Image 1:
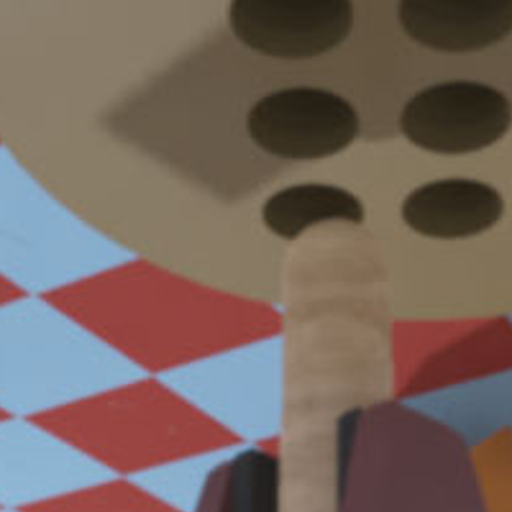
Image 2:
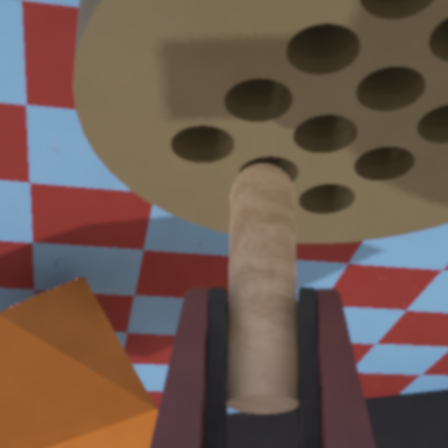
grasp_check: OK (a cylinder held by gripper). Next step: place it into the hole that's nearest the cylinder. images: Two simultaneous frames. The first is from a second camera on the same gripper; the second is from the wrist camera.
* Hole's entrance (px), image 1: [303, 124]
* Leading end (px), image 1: [336, 227]
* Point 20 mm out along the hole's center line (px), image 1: [301, 344]
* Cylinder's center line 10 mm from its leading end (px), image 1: [336, 343]
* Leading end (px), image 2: [262, 168]
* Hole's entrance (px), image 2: [258, 101]
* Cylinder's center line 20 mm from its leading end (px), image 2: [262, 313]
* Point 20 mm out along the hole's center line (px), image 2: [265, 236]
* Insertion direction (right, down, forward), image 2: [-0.04, -0.89, 0.46]
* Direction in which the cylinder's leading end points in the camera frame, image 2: [0.00, -0.90, 0.43]
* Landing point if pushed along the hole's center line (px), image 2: [260, 118]
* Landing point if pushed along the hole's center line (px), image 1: [336, 144]
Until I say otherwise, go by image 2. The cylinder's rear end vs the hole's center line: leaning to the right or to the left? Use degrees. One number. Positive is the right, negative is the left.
-3
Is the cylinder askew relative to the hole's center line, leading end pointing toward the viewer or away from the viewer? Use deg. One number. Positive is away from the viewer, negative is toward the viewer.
-2
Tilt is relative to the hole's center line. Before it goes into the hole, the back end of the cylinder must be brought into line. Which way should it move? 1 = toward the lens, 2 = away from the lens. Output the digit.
1
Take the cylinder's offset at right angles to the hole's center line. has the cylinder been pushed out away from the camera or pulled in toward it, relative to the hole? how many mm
pushed out away from the camera, 3.6 mm
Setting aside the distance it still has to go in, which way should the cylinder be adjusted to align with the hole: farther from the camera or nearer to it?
Nearer
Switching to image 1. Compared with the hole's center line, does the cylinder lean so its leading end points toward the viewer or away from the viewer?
Toward
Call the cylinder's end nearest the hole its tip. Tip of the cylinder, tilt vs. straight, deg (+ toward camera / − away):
3°
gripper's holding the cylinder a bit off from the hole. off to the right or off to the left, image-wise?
to the right
